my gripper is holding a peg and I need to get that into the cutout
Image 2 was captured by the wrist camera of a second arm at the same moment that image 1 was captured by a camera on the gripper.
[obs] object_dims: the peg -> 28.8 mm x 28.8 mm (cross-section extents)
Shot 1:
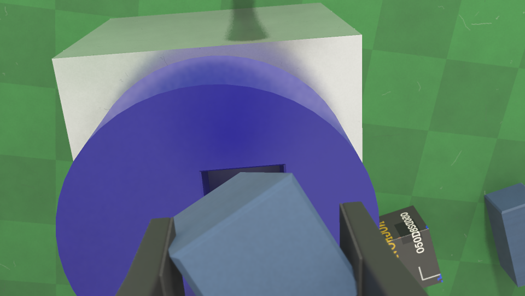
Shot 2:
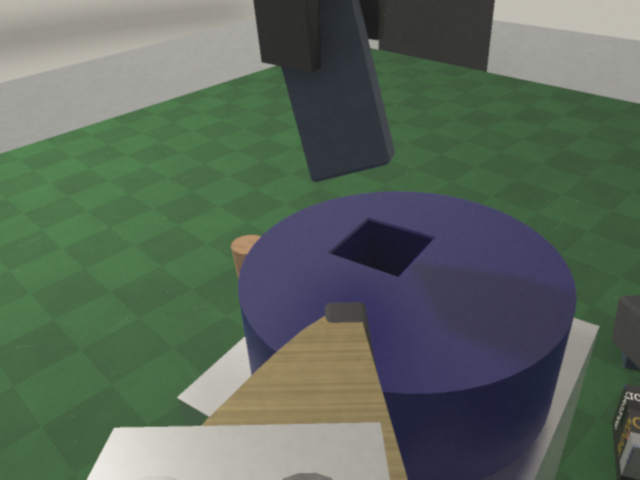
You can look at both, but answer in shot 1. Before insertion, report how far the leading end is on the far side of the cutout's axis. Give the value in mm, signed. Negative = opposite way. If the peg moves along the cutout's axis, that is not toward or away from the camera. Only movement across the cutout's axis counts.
-7.9
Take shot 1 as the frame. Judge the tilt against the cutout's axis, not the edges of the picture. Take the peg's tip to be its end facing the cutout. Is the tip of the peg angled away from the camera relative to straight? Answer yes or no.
yes
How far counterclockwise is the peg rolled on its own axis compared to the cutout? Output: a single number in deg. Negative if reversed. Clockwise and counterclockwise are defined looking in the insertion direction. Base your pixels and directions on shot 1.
26
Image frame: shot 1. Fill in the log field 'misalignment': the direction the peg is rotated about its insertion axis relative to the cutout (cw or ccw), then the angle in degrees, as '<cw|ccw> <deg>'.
ccw 26
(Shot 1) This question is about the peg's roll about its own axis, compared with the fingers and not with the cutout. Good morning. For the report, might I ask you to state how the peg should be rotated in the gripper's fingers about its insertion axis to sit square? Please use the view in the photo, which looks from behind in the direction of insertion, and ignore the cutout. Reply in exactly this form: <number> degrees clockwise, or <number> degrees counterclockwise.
29 degrees clockwise
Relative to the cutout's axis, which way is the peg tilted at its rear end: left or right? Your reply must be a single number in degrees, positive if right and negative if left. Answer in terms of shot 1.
9
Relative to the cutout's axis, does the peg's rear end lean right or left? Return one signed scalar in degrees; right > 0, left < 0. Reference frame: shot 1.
9
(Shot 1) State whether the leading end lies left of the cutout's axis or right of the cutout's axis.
left
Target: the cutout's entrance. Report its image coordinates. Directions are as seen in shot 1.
(245, 206)
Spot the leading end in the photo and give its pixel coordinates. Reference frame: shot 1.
(226, 235)
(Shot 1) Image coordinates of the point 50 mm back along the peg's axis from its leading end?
(256, 261)
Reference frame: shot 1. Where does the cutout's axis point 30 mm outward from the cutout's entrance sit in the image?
(247, 248)
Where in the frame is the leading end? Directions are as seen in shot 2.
(356, 169)
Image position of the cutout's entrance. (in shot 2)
(382, 244)
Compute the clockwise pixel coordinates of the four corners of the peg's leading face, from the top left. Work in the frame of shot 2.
(316, 182), (328, 173), (392, 157), (387, 164)
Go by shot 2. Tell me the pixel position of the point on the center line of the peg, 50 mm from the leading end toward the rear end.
(322, 34)
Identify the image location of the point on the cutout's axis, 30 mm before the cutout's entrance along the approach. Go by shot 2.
(383, 179)
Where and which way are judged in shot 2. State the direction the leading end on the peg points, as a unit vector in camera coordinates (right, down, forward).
[0.26, 0.95, 0.19]
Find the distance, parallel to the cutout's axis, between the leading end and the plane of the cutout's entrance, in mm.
34.9 mm
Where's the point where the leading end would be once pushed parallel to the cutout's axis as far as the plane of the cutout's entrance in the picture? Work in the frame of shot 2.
(357, 246)
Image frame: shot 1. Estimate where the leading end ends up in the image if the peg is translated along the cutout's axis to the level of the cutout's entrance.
(227, 187)
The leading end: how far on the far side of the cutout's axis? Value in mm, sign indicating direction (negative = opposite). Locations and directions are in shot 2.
-1.0
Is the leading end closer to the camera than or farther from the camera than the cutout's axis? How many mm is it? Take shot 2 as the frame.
closer, 1.0 mm
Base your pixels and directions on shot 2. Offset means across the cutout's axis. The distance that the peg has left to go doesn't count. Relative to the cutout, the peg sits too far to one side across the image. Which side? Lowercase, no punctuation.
left
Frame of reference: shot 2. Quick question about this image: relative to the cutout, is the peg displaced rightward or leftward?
It's displaced leftward.
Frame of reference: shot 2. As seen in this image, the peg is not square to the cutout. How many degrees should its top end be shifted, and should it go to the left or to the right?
14 degrees, to the right
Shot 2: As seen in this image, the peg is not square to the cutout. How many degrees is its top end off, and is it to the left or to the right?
14 degrees, to the left
